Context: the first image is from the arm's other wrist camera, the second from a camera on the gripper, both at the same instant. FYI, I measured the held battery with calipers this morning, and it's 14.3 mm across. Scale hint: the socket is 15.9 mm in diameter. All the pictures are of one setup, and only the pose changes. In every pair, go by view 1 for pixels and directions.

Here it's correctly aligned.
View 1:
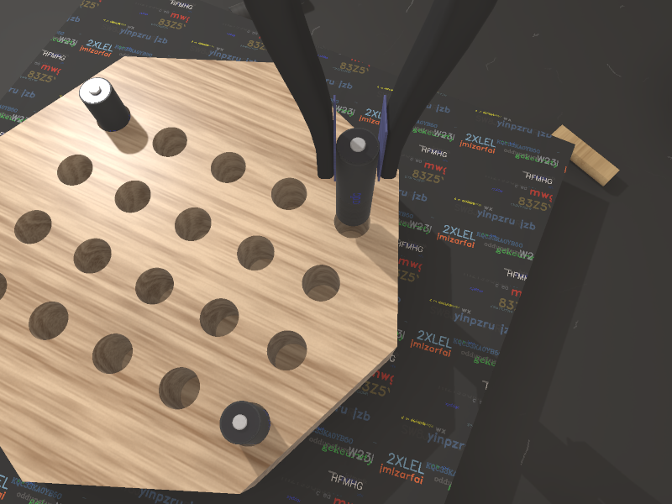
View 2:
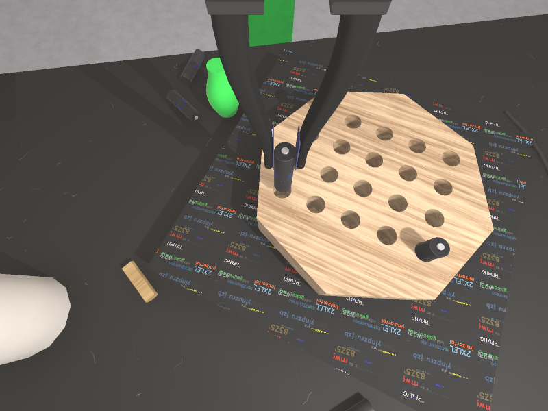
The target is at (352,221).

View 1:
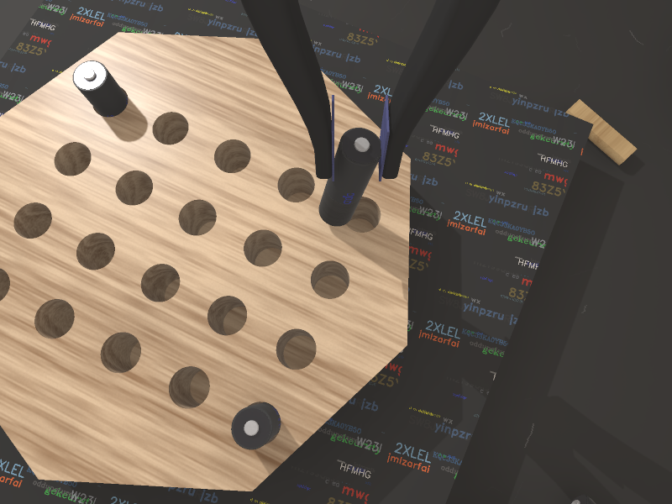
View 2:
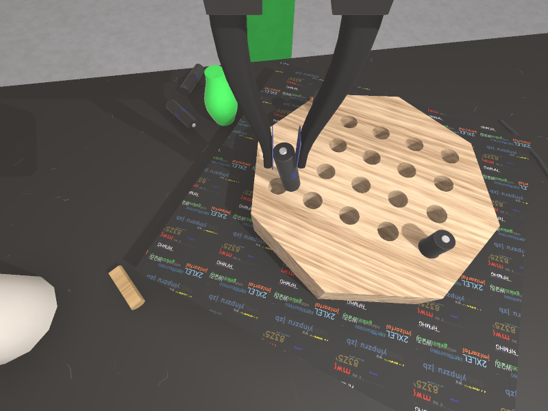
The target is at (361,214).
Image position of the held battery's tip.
(335,210)

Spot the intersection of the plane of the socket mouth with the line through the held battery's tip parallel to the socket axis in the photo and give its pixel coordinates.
(335,214)

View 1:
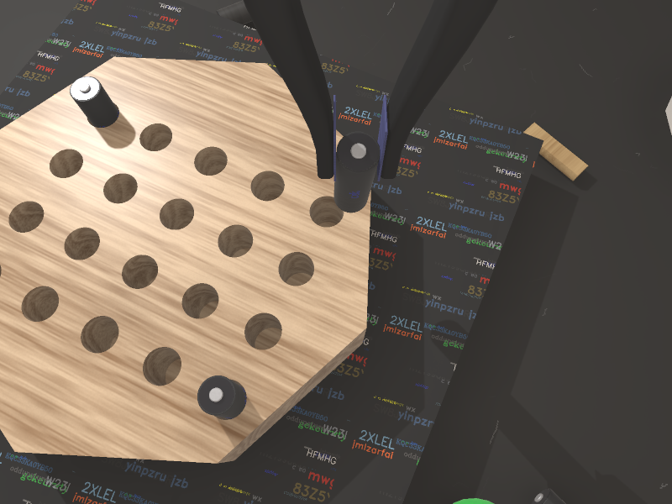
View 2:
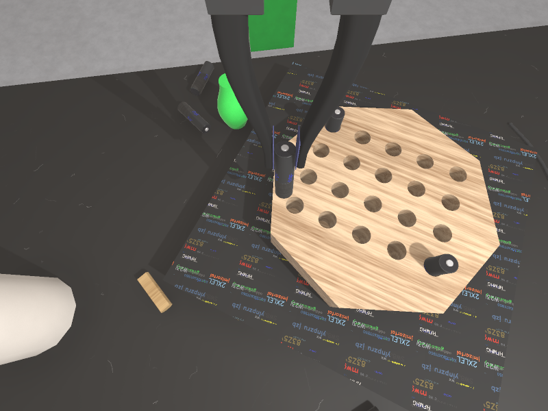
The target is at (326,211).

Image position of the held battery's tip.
(350,196)

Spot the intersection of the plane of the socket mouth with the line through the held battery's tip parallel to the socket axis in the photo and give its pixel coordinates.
(349,218)

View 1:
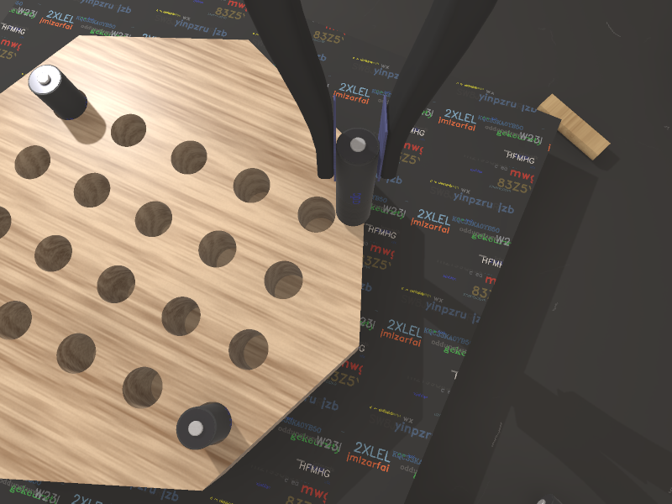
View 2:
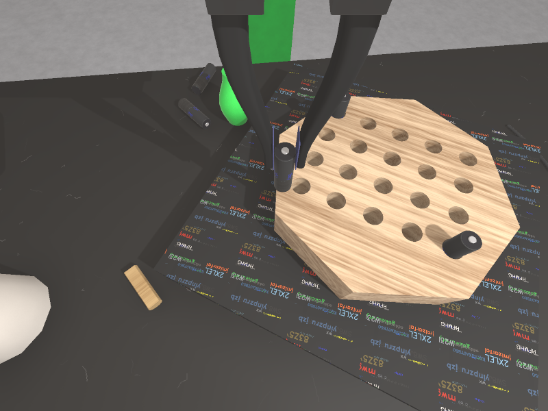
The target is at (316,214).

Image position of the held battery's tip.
(353,210)

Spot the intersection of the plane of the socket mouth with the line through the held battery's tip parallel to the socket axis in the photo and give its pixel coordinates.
(353,212)
